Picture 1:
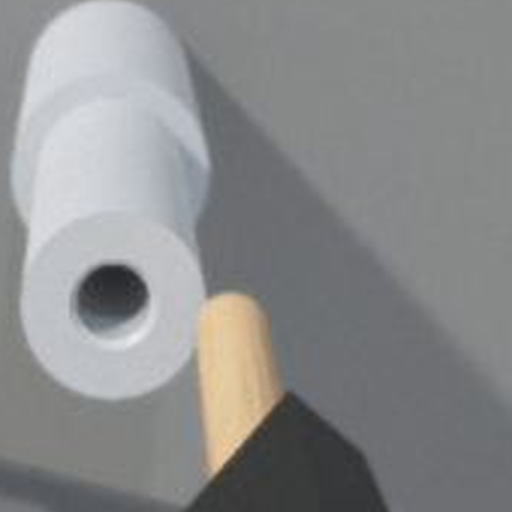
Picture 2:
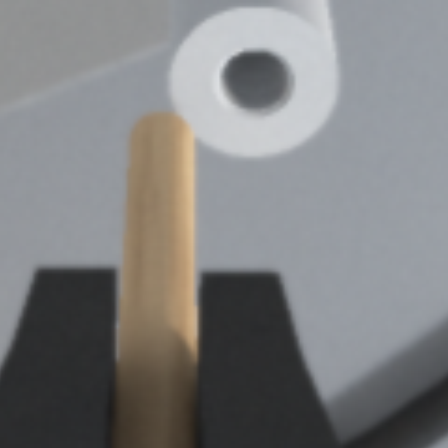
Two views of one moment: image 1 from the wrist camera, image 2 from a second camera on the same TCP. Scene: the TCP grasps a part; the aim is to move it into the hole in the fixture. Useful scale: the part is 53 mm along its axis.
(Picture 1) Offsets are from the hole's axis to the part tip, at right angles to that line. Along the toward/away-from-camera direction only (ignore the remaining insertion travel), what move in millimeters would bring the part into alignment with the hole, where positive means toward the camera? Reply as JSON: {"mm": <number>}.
{"mm": 1.9}

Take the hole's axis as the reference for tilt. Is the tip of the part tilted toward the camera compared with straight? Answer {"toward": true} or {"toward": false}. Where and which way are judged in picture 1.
{"toward": true}

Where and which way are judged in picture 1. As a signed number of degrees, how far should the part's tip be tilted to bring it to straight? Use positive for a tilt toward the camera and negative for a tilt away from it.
-2°

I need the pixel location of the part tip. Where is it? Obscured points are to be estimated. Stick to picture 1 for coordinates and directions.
(231, 329)

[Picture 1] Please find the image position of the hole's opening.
(113, 304)

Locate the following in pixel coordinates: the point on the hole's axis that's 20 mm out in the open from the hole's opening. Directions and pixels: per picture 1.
(117, 458)

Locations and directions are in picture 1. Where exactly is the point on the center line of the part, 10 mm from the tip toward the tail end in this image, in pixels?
(243, 408)

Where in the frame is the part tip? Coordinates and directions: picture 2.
(161, 140)

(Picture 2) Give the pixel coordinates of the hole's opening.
(254, 82)

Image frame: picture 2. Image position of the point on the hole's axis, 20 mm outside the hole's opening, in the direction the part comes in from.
(267, 243)

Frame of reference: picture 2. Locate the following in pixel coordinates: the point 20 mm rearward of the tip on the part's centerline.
(157, 297)

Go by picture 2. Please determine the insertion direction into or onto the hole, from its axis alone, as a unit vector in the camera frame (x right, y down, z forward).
[-0.03, -0.47, 0.88]

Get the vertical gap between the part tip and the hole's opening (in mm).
1.2 mm

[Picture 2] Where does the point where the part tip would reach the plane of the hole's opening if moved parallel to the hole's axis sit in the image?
(161, 131)

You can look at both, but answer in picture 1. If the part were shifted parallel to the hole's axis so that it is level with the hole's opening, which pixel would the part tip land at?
(229, 321)

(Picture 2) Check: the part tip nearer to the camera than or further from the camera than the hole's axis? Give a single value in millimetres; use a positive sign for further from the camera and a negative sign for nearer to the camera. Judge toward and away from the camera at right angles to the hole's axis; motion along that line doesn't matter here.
3.4
